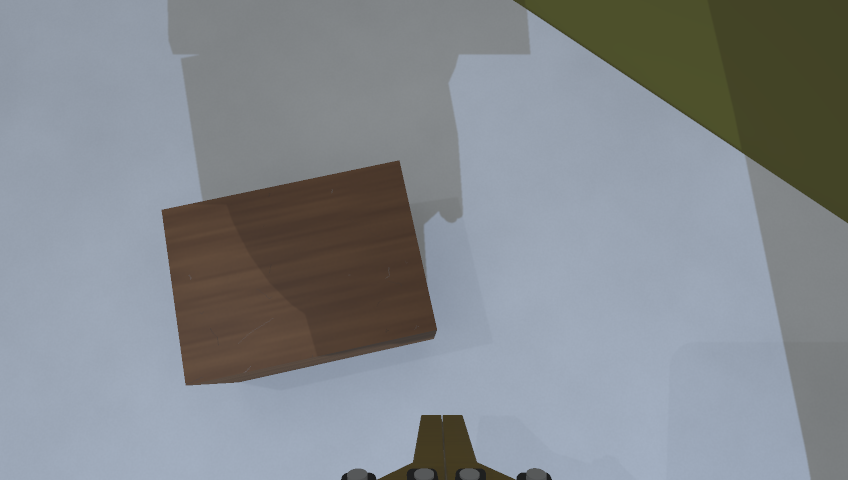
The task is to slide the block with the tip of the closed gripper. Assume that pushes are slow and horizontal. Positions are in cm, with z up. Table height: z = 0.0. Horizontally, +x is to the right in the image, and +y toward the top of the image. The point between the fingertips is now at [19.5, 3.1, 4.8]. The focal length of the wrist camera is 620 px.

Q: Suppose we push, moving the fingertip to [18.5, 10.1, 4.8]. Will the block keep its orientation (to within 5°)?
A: No
